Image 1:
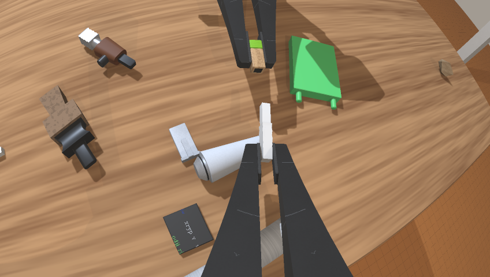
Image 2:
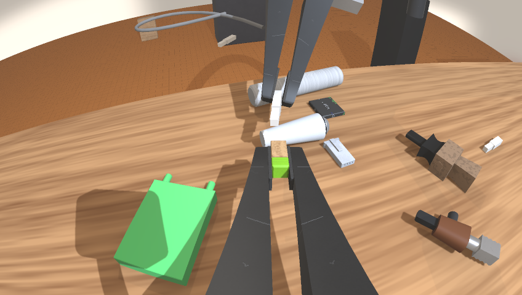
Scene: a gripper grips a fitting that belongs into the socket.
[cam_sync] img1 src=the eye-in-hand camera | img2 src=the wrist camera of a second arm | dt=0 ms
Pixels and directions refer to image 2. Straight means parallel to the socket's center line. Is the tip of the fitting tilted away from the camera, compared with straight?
Yes
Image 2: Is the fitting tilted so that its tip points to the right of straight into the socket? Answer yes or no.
no
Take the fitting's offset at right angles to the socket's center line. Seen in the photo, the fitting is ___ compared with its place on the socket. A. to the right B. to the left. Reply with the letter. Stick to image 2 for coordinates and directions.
B
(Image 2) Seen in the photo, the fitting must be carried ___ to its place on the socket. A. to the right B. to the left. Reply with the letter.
A
